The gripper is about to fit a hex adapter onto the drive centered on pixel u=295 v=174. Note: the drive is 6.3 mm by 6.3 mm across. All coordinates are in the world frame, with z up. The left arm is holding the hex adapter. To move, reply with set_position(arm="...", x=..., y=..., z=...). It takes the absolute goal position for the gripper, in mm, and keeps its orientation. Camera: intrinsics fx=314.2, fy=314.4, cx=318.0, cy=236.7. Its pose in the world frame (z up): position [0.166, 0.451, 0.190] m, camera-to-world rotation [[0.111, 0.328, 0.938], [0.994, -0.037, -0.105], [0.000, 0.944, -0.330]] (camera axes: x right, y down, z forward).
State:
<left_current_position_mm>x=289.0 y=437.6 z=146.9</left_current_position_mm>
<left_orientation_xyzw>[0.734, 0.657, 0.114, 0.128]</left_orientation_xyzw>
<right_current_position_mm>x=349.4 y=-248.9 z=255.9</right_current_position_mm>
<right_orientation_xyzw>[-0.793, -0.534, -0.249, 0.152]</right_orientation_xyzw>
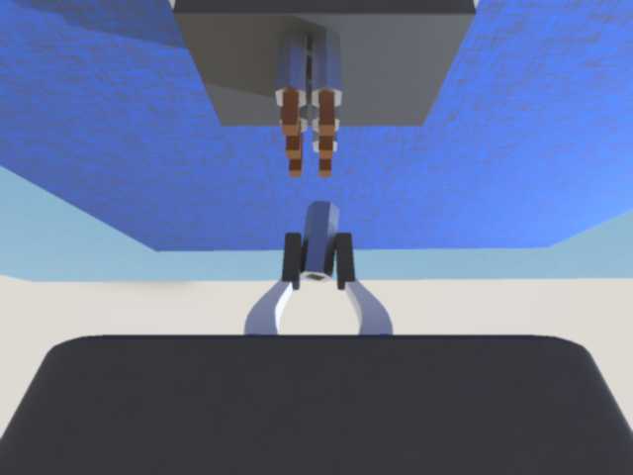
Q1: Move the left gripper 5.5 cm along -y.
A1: set_position(arm="left", x=289.0, y=382.6, z=146.9)
